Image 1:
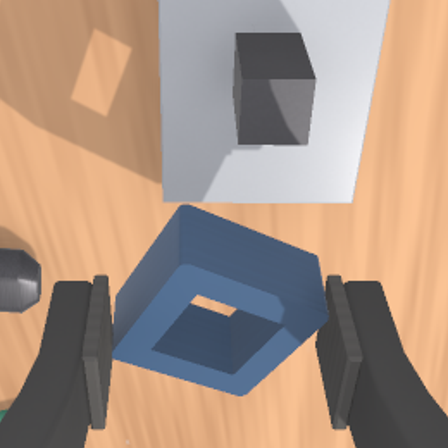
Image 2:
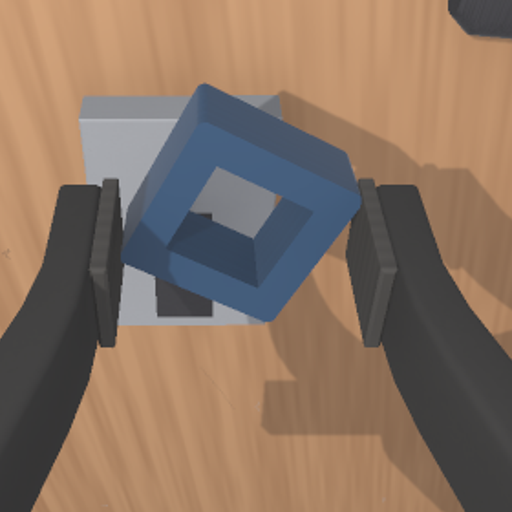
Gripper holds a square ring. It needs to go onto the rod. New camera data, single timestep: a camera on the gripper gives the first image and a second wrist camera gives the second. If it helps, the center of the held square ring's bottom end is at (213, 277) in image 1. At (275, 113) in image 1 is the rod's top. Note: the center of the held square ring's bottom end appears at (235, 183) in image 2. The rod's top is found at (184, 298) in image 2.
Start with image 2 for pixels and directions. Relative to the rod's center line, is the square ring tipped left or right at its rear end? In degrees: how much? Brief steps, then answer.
Leading end at (235, 183)
10 mm back along its center line: (237, 216)
If it were straight, that would be at (237, 223)
The difference has a component of 0.3 px left
At about 6.19 px/mm, that's 0.3 / 6.19 = 0.0 mm
Its rear end leans asin(0.0 / 10) = 0° that way
Answer: 0 deg
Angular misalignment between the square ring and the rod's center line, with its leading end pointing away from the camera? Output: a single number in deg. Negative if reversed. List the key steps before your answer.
If it were straight, the square ring would be seen about 40° from end-on
It's seen about 31° from end-on
Its rear end leans 40 - 31 = 9° towards the camera, so its leading end points away from the camera
Answer: 9
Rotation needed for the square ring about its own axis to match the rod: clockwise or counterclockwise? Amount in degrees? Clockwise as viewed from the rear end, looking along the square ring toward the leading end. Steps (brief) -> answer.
Across its leading end, its midline runs from (160, 149) to (305, 216)
Matched to the rod, that would run from (152, 183) to (318, 183)
So it's rolled about 28° clockwise
Answer: counterclockwise, 28 deg
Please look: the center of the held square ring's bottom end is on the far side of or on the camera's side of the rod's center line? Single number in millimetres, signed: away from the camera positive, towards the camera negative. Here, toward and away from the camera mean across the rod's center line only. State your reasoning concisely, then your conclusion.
Image 2: leading end at (235, 183), rod at (184, 298)
Image 1: leading end at (213, 277), rod at (275, 113)
Let g be the gap along the axis, d the offset away from image 2's camera, and s the offset to the right in image 2
s ≈ 9.8 mm
In image 2 it looks -19.6 mm out along the axis: 0.74 g + 0.67 d - 0.03 s = -19.6
In image 1 it looks 26.7 mm out along the axis: 0.46 g - 0.86 d - 0.22 s = 26.7
Solving: g = 2.9 mm, d = -32.0 mm
Answer: -32.0
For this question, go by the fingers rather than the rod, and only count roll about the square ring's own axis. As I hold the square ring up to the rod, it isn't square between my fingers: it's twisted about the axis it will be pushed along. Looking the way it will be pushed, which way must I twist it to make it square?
Counterclockwise
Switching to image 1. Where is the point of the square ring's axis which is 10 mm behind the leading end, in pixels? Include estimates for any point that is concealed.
(215, 319)
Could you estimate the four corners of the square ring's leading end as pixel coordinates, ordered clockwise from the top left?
(182, 200), (321, 255), (239, 339), (113, 298)
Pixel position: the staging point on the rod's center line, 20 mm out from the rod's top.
(289, 179)
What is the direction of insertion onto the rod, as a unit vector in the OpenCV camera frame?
[0.01, -0.64, 0.77]
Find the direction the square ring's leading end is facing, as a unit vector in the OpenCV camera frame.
[0.00, -0.75, 0.67]
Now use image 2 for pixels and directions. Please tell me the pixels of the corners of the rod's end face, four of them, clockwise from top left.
(154, 278), (213, 278), (213, 316), (157, 317)
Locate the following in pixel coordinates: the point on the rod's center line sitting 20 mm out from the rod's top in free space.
(183, 380)
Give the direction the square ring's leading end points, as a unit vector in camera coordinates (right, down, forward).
[0.00, -0.52, 0.85]
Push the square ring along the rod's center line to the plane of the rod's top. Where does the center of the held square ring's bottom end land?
(234, 173)
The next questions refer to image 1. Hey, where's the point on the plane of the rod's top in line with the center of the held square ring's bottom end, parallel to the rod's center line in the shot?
(213, 268)
